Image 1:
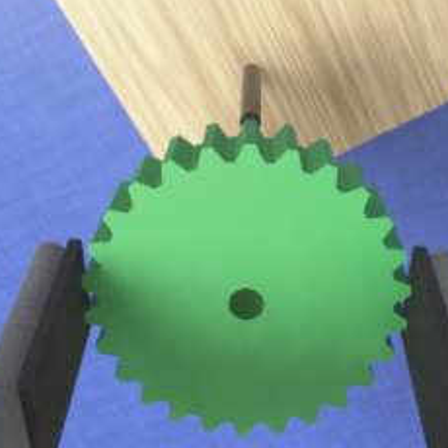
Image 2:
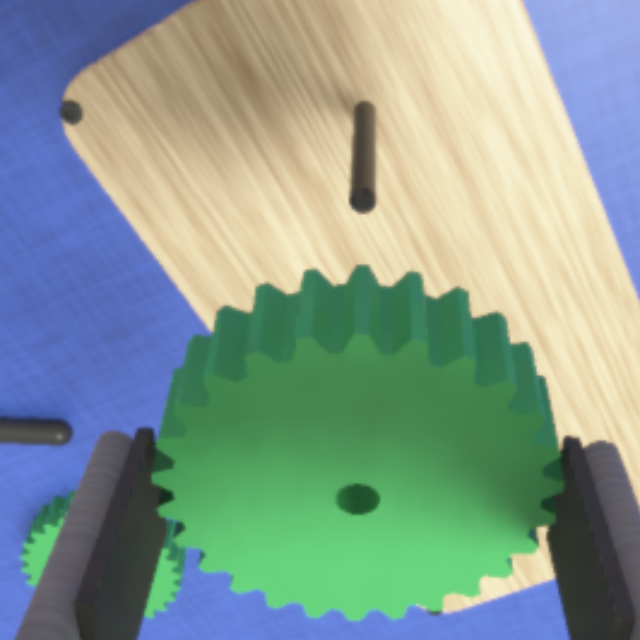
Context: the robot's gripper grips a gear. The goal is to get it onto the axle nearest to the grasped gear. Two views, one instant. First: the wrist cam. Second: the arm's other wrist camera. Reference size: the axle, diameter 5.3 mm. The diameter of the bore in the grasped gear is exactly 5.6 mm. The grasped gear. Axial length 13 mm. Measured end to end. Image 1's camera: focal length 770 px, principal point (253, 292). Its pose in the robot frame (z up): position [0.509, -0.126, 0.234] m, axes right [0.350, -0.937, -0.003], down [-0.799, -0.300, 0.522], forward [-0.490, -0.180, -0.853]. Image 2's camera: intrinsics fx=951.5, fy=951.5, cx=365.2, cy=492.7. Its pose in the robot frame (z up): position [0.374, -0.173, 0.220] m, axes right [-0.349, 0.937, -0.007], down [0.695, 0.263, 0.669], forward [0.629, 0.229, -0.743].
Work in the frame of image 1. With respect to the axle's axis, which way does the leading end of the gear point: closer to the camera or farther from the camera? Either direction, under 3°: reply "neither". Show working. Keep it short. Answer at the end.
Leading end at (247, 267)
10 mm back along its center line: (246, 295)
If it were straight, that would be at (246, 299)
The difference has a component of 3.9 px closer to the camera
At about 5.41 px/mm, that's 3.9 / 5.41 = 0.7 mm
Its back end leans asin(0.7 / 10) = 4° that way, so its leading end points farther from the camera
So: Farther
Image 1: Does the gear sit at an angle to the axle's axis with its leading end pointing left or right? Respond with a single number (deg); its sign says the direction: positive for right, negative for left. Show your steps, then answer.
Leading end at (247, 267)
10 mm back along its center line: (246, 295)
If it were straight, that would be at (246, 299)
The difference has a component of 0.1 px left
At about 6.36 px/mm, that's 0.1 / 6.36 = 0.0 mm
Its back end leans asin(0.0 / 10) = 0° that way
So: 0
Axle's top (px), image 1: (250, 124)
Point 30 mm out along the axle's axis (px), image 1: (249, 171)
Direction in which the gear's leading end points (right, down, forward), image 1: [0.00, -0.46, 0.89]
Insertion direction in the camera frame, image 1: [0.00, -0.52, 0.85]
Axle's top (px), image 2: (362, 203)
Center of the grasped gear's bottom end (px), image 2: (359, 428)
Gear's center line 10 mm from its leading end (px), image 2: (358, 482)
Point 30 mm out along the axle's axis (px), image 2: (361, 284)
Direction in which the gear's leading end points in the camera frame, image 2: [0.01, -0.72, 0.69]
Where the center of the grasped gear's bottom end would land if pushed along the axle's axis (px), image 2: (363, 198)
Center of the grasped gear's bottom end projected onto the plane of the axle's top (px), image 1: (250, 127)
